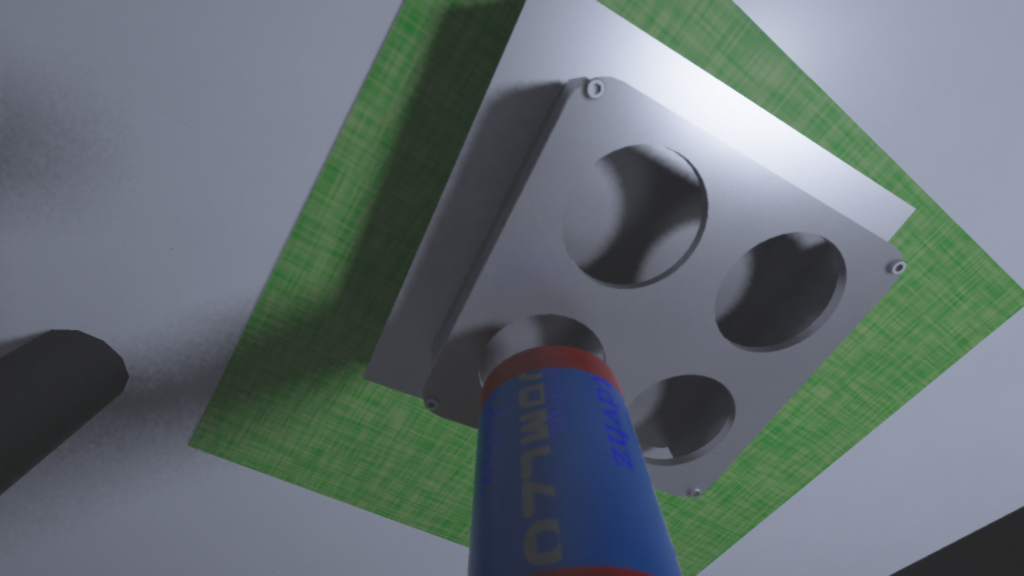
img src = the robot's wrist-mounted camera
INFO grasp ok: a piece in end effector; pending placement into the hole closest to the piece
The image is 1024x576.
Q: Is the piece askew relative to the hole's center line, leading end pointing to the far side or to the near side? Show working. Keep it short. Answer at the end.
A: If it were straight, the piece would be seen about 40° from end-on
It's seen about 44° from end-on
Its rear end leans 44 - 40 = 4° to the far side, so its leading end points to the near side
Final answer: near side
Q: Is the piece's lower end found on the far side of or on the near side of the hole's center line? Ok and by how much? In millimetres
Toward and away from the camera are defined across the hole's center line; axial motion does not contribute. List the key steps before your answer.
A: Leading end at (549, 397), hole at (543, 370)
Gap along the axis ≈ 18.6 mm
Pushed straight in, it lands at (542, 365)
Its miss has a component of 5.1 px to the near side
Scale that way ≈ 2.17 px/mm
Offset = 5.1 / 2.17 = 2.4 mm
Final answer: near side, 2.4 mm
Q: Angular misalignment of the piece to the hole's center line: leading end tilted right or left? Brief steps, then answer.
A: Leading end at (549, 397)
50 mm back along its center line: (568, 547)
If it were straight, that would be at (580, 535)
The difference has a component of 14.7 px left
At about 4.24 px/mm, that's 14.7 / 4.24 = 3.5 mm
Its rear end leans asin(3.5 / 50) = 4° that way, so its leading end points right
Final answer: right
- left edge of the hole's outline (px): (480, 384)
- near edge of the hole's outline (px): (530, 316)
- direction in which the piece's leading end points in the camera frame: [-0.02, -0.50, 0.87]
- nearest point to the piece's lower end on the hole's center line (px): (550, 402)
